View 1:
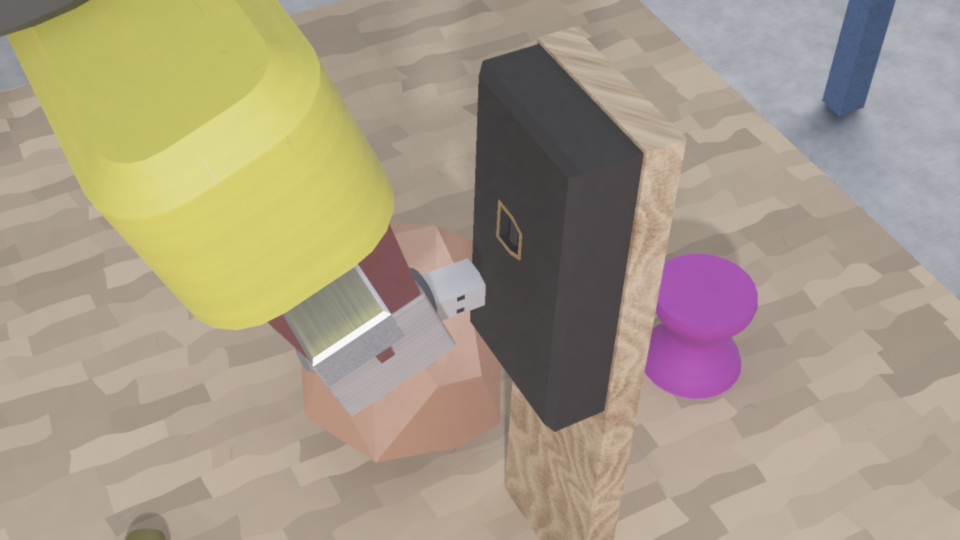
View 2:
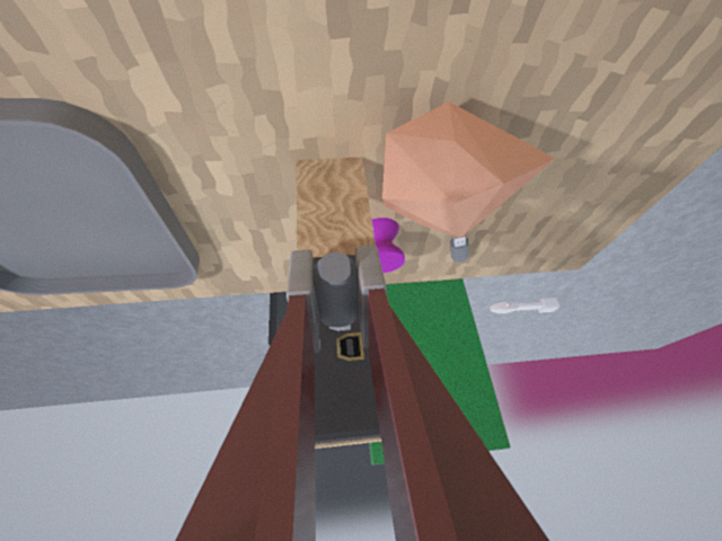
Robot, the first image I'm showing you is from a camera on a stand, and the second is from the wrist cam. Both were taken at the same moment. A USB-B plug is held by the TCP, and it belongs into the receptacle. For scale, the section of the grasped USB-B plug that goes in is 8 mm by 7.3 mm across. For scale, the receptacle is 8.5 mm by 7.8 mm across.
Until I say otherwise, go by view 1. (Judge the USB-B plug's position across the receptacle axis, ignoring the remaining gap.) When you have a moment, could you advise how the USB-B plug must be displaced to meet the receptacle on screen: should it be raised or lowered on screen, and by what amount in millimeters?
Raised, 7.4 mm

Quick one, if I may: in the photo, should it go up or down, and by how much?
Up, 7.4 mm

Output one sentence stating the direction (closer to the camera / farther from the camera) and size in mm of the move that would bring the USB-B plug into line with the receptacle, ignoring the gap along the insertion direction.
Move it 3.4 mm closer to the camera.

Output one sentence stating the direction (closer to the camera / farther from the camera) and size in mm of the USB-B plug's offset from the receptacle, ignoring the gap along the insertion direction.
The USB-B plug is 3.4 mm farther from the camera.

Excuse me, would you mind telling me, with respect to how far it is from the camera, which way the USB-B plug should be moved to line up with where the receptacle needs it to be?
Nearer the camera
